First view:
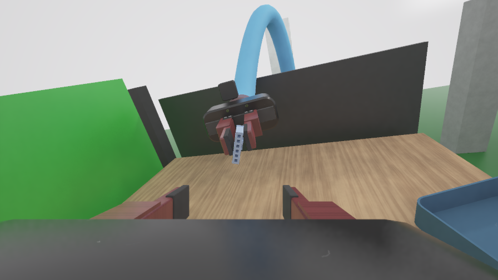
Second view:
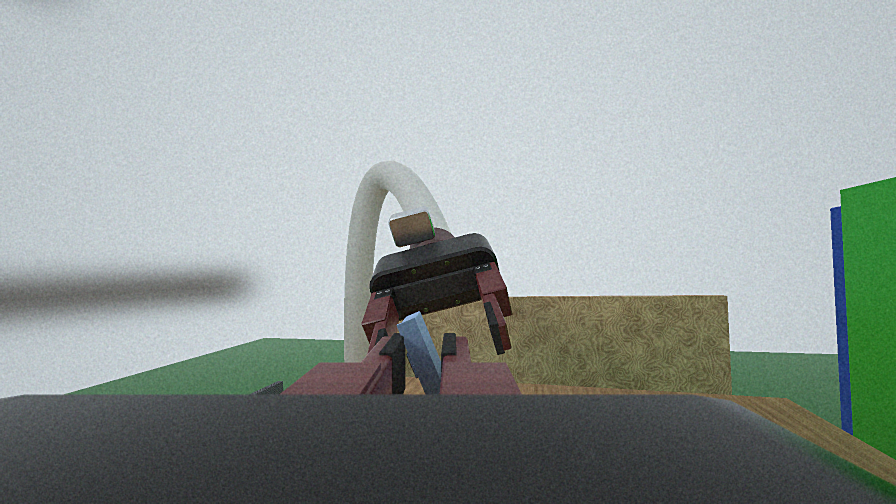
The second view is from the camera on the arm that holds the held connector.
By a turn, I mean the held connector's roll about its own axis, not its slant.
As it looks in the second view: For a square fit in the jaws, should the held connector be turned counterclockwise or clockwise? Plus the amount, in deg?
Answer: Clockwise, 23°
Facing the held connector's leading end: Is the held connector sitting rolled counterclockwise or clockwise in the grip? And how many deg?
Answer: Clockwise, 23°
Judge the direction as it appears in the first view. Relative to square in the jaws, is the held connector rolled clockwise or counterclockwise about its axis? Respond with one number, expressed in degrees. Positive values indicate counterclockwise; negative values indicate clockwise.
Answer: -23
